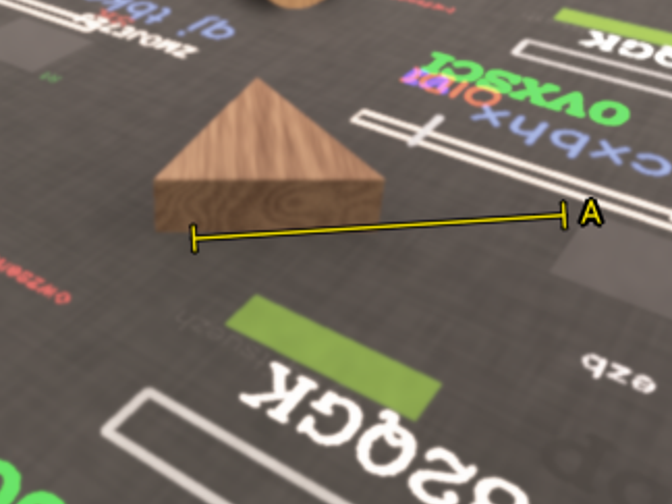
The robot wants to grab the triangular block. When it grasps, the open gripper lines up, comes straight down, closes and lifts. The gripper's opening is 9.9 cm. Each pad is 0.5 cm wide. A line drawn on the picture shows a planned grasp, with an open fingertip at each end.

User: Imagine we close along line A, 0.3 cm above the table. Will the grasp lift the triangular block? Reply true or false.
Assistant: false
